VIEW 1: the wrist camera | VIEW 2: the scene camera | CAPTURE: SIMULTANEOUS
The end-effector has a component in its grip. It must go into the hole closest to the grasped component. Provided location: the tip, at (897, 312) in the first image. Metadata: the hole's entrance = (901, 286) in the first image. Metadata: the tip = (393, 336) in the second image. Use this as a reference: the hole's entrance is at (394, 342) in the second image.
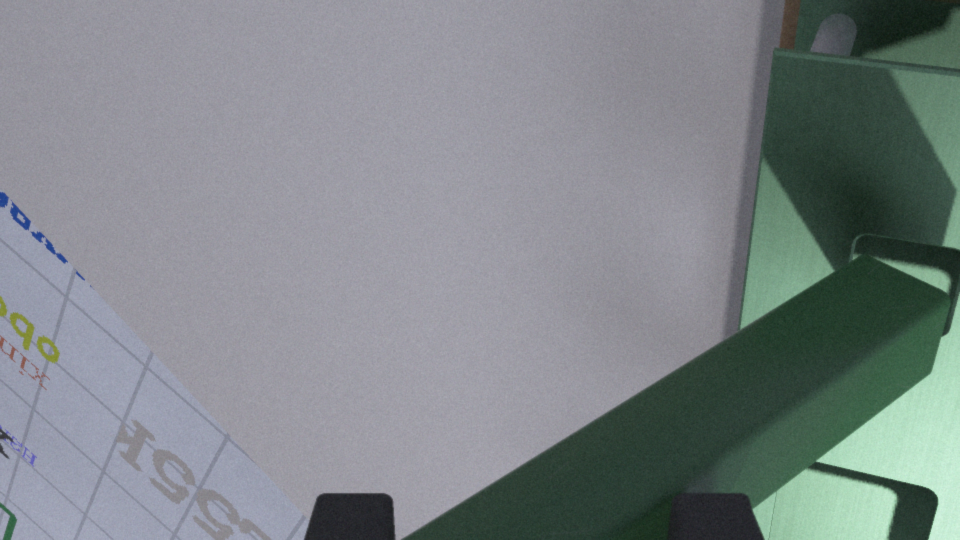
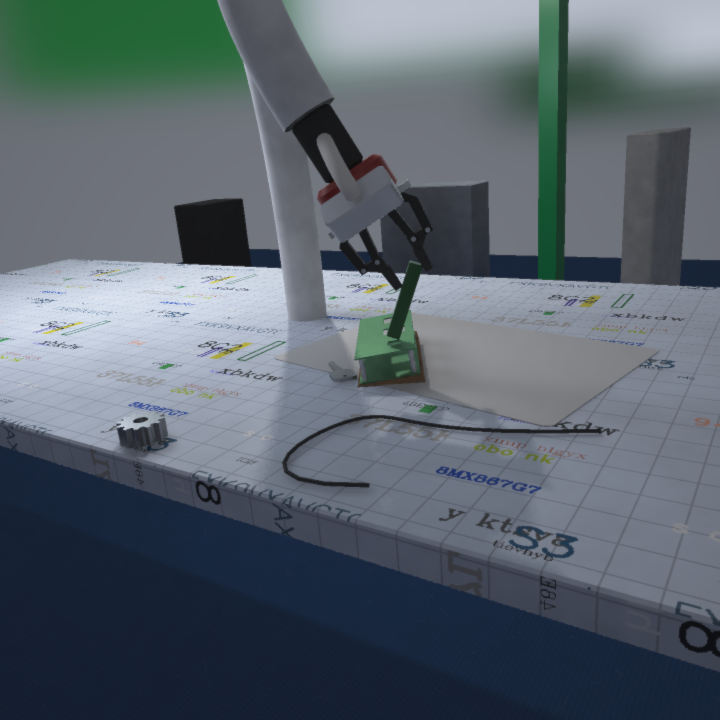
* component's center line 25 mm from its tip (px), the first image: (772, 398)
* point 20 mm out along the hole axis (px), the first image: (888, 377)
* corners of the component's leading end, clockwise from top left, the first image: (866, 256), (949, 295), (928, 369), (850, 328)
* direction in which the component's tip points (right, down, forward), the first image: [0.76, -0.36, 0.54]
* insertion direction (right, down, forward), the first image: [0.37, -0.51, 0.78]
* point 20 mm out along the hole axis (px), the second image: (390, 322)
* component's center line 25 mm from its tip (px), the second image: (400, 312)
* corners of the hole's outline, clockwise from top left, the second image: (387, 341), (400, 339), (400, 343), (387, 345)
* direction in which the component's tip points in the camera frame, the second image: [-0.28, 0.91, 0.32]
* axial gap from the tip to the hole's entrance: 6.2 mm
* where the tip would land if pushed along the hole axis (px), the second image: (394, 342)
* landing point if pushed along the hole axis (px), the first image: (901, 286)

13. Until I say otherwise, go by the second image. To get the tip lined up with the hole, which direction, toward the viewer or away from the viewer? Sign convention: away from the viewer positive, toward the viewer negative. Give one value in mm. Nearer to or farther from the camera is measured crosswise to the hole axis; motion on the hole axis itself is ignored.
-0.1

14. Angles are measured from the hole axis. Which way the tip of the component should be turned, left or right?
It should be turned to the right.

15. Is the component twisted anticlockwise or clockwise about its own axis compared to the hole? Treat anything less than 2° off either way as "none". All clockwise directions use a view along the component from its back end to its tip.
none

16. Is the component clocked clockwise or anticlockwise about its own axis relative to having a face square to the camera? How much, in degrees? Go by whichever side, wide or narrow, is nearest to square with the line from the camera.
Unclear from this view: somewhere between 27° clockwise and 8° anticlockwise. A closer look or another angle would help.

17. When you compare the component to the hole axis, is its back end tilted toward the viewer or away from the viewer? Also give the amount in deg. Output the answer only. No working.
1° toward
